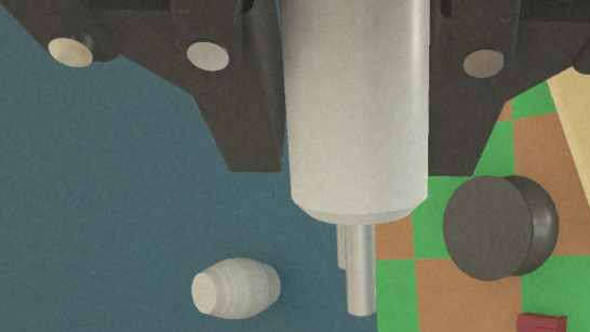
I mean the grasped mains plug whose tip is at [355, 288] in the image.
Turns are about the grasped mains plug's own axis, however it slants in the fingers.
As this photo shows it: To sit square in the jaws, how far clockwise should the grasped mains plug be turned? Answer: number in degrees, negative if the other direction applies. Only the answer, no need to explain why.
7
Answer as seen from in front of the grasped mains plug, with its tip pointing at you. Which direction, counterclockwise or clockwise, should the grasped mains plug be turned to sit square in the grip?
counterclockwise
